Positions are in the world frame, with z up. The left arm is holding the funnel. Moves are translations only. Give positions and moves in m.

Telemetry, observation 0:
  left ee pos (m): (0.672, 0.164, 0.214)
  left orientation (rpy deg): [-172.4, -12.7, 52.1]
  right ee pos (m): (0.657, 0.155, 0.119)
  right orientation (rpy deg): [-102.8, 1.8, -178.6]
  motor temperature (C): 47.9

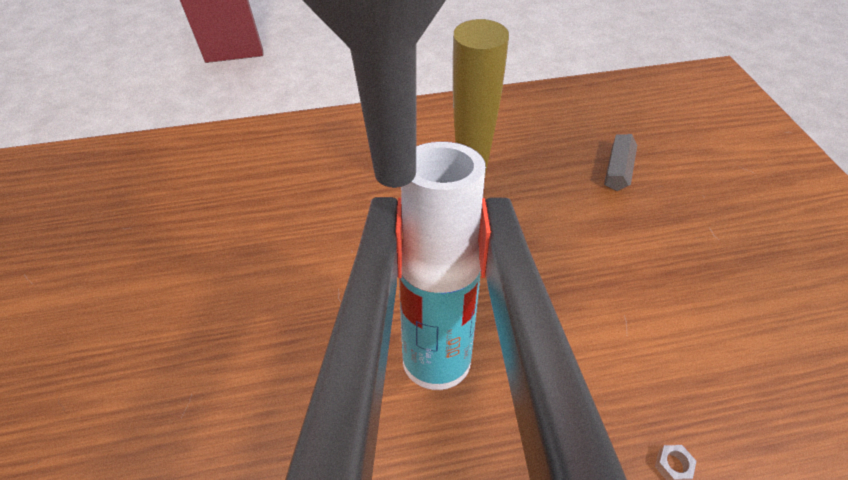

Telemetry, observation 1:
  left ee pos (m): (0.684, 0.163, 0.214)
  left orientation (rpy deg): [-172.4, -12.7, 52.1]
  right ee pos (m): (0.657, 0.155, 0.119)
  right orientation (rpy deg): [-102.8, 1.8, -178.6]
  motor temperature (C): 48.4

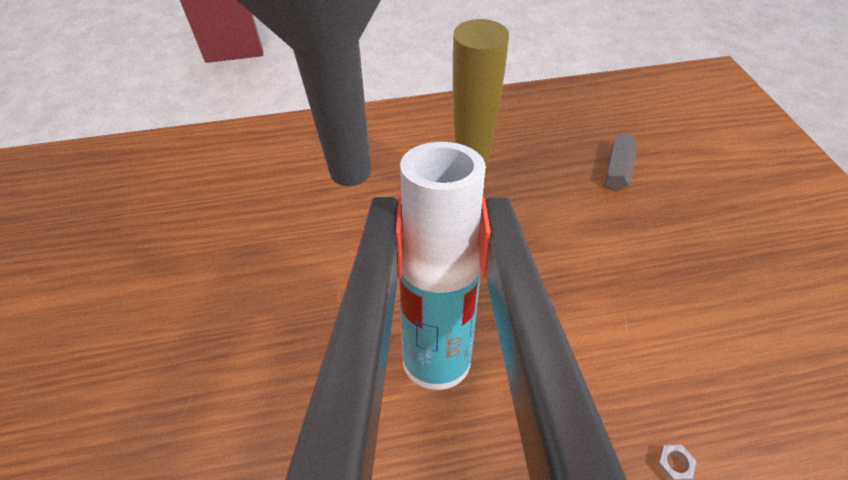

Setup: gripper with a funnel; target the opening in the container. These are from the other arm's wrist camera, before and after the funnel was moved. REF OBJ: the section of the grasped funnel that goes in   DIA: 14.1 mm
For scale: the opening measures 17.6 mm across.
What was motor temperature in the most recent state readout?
48.4 C
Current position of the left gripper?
(0.684, 0.163, 0.214)
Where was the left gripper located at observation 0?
(0.672, 0.164, 0.214)
